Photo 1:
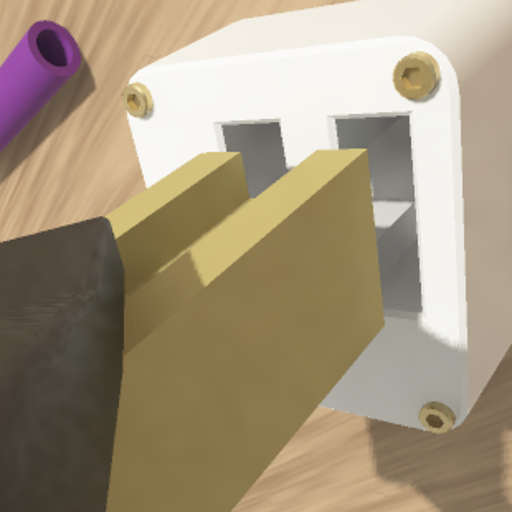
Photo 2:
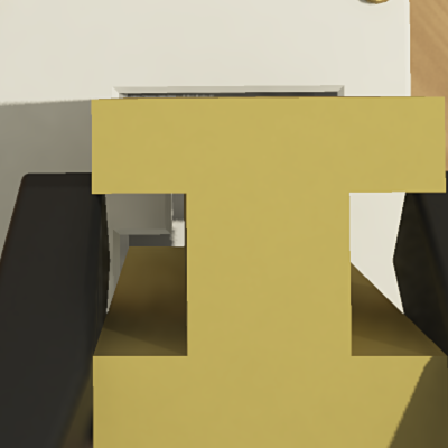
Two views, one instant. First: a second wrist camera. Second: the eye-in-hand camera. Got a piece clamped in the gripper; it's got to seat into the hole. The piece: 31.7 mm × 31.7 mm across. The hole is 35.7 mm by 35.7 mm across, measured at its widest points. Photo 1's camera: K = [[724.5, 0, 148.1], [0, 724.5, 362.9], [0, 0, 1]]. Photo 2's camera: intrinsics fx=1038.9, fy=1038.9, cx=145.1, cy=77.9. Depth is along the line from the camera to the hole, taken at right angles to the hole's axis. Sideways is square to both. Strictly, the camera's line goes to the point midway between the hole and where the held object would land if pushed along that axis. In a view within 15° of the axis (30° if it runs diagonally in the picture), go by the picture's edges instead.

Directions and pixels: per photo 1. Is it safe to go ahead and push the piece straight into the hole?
Yes. It's lined up and straight, so push it straight in.
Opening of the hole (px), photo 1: (317, 220)
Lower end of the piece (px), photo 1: (291, 237)
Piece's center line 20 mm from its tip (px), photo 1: (230, 292)
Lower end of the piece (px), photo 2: (230, 198)
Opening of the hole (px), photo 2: (228, 202)
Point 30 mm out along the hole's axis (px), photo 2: (239, 225)
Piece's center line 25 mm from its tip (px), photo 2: (240, 217)
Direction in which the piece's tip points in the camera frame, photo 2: [0.03, 0.02, 1.00]
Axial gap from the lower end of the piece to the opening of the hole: 7 mm
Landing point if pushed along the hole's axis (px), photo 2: (228, 194)
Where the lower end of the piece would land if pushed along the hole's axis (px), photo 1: (311, 219)

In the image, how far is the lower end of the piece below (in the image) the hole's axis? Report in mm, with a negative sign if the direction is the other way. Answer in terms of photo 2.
-1

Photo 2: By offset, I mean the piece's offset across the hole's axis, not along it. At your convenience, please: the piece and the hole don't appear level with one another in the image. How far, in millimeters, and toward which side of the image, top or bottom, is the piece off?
Toward the top, 1 mm
